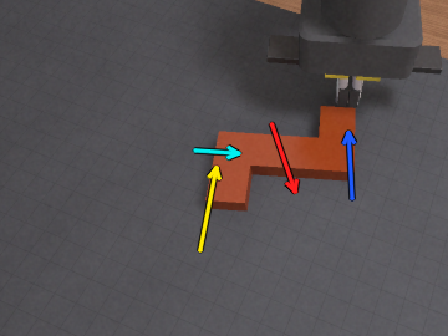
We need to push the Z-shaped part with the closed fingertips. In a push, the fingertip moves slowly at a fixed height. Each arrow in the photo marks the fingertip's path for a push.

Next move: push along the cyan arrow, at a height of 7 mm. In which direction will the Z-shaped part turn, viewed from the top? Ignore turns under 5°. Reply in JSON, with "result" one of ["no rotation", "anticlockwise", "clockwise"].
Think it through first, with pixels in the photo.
The push goes from (195, 150) to (238, 153).
In the photo, it goes mostly right.
The center of mass is at (285, 156).
The push's line passes through the center of mass.
Pushing right, through the center of mass, slides it with almost no turn.
Answer: {"result": "no rotation"}
